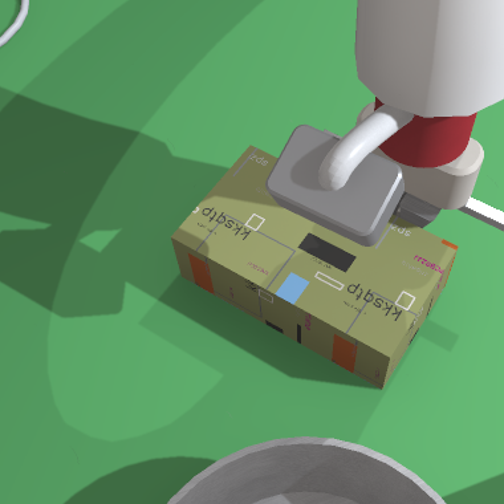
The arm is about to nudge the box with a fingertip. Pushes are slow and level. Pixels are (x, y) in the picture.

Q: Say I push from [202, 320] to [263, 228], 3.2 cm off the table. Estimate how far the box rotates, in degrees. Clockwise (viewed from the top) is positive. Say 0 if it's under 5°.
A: 27
